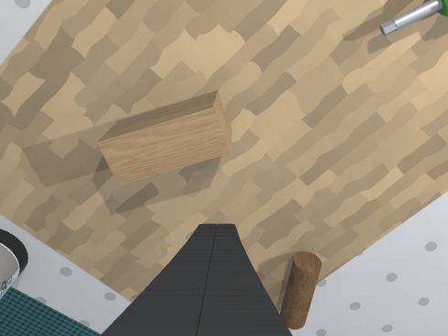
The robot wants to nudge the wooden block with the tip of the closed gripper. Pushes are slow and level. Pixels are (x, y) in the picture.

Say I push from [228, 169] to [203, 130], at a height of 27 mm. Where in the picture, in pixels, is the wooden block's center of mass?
[170, 136]

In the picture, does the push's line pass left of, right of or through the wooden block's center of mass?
Right of it

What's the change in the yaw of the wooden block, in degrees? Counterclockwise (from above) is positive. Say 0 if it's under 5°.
24
